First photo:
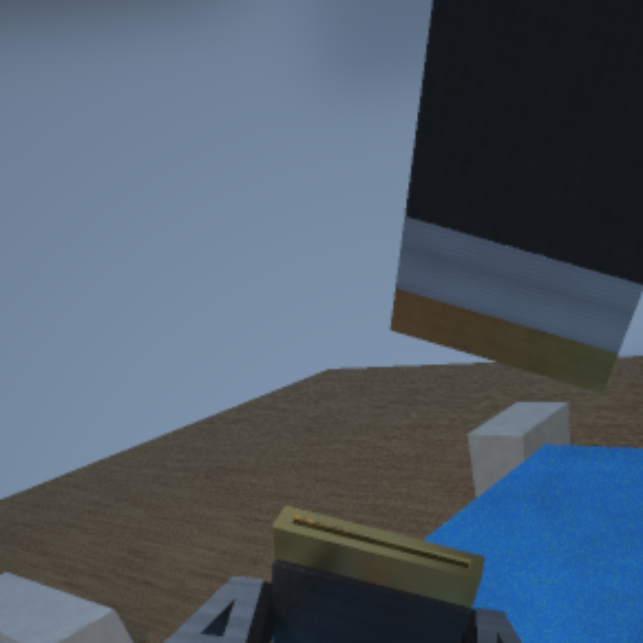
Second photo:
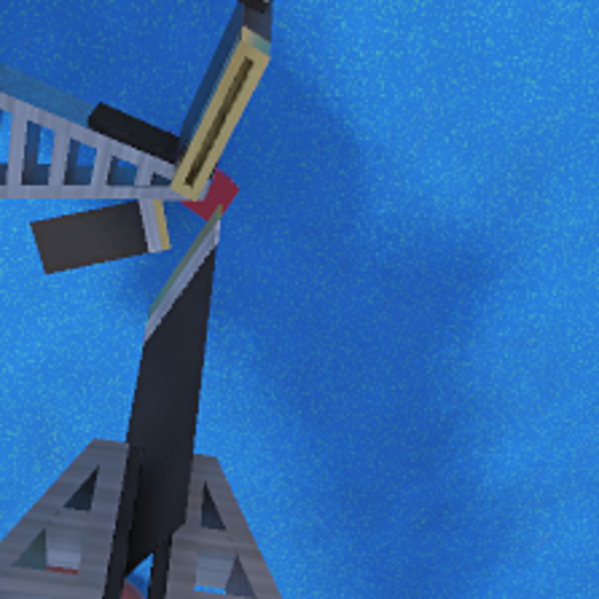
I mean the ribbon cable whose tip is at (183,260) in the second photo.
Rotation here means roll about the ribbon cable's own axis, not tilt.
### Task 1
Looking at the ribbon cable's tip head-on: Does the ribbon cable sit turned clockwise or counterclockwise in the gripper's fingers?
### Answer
counterclockwise
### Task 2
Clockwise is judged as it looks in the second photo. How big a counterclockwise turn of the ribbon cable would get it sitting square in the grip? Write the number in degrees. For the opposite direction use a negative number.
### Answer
22
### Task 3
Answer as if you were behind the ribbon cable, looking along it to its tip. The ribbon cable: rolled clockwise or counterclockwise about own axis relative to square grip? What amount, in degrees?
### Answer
22° clockwise
